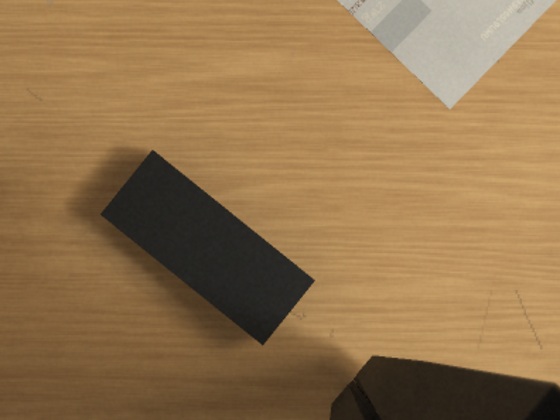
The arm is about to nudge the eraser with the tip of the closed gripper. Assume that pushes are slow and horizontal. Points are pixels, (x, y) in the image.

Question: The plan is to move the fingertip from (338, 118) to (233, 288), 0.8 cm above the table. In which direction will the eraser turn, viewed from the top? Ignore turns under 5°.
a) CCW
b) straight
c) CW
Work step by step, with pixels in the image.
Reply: In the image, it goes mostly down.
The center of mass is at (208, 246).
The push's line passes right of the center of mass.
Pushing down, right of the center of mass, turns it clockwise.
Answer: c
